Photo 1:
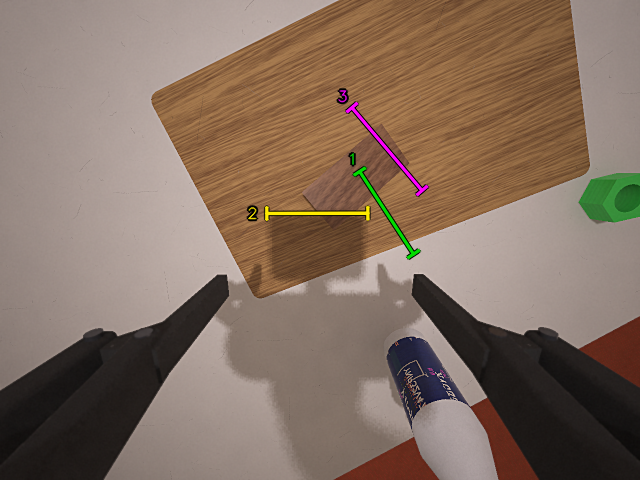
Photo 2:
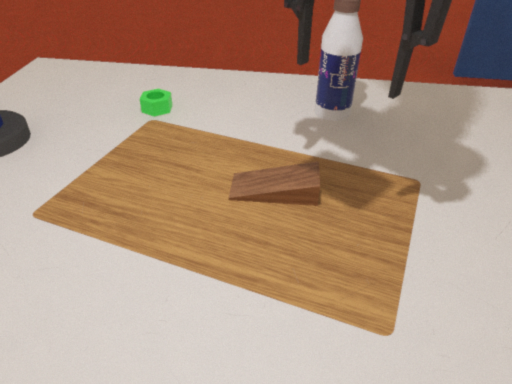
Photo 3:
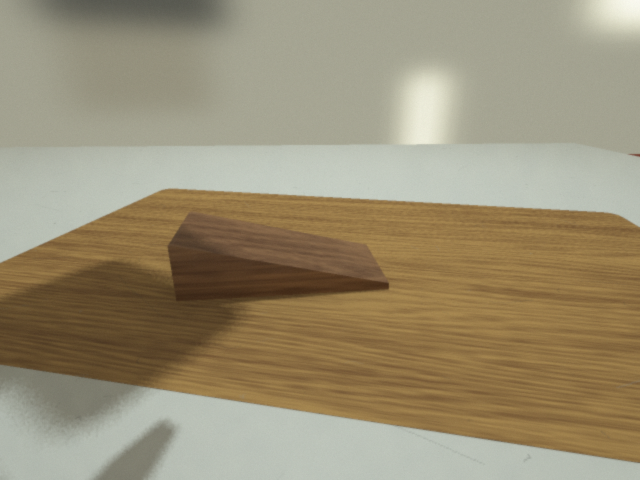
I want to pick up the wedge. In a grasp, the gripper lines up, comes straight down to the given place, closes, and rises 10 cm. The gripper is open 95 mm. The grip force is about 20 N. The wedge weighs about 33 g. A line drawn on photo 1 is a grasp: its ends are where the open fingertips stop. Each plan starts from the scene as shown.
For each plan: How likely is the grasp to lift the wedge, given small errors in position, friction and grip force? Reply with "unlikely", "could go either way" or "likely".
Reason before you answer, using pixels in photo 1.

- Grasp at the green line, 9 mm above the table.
Open fingertips: (359, 171) and (413, 254)
Way in: a finger hits the wedge at (354, 175).
Answer: unlikely

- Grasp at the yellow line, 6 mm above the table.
Open fingertips: (266, 213) and (367, 213)
Way in: clear.
The fingers overlap it by 18 mm from their tips.
They only catch its edge, so the first finger pushes it aside.
Answer: unlikely
